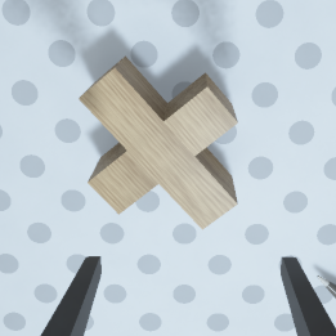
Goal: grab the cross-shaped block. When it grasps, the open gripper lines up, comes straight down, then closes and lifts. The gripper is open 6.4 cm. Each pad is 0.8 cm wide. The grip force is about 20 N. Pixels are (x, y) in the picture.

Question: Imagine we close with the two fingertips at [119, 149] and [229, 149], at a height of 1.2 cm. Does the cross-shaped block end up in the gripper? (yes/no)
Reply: no
